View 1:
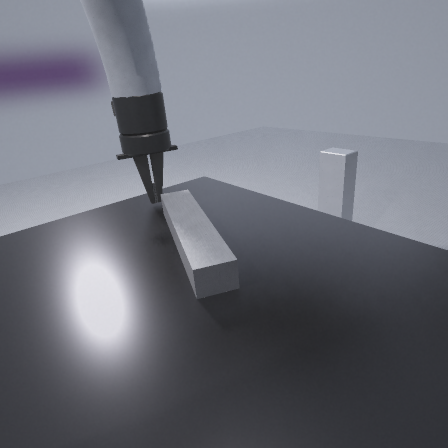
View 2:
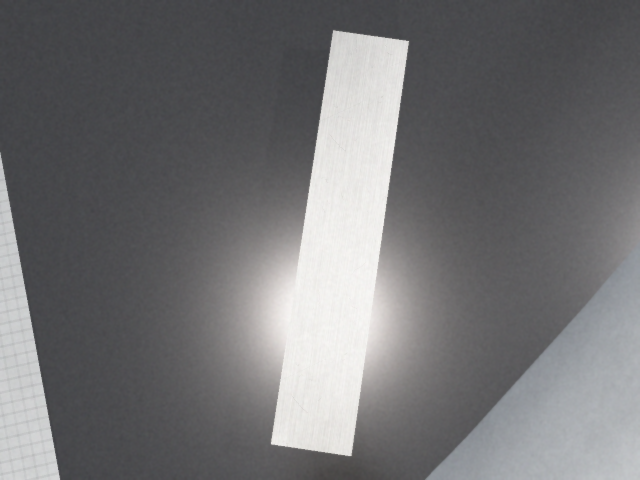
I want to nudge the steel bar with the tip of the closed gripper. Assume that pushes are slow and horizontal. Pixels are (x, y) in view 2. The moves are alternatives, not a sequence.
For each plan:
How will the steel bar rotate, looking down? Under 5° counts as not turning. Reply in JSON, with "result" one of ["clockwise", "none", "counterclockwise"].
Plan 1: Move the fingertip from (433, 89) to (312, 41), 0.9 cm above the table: {"result": "counterclockwise"}
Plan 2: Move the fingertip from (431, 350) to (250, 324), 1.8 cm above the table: {"result": "clockwise"}
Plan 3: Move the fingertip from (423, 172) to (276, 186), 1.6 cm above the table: {"result": "counterclockwise"}
